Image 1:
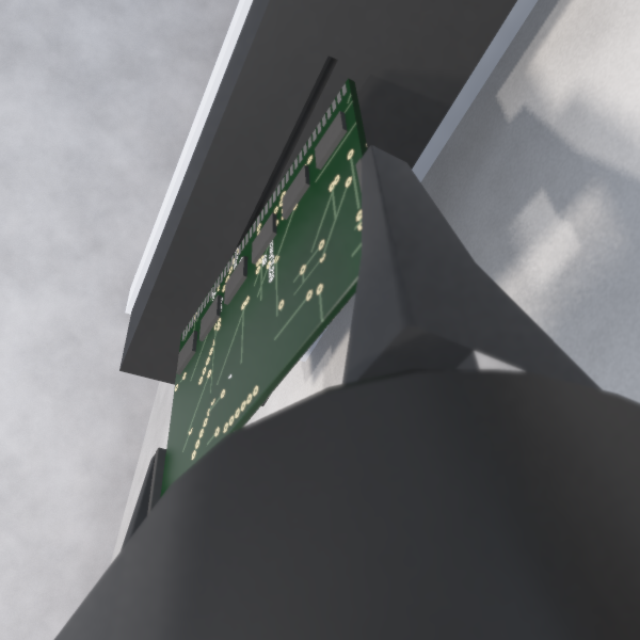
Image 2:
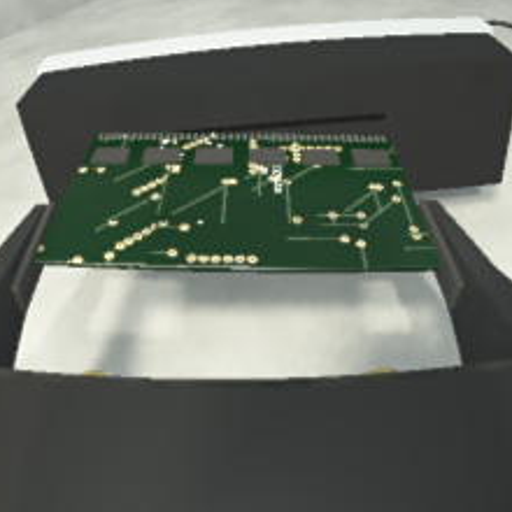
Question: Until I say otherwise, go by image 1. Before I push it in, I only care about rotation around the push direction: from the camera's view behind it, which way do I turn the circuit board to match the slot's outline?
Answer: Counterclockwise
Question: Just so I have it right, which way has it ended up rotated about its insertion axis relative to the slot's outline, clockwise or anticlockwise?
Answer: Clockwise
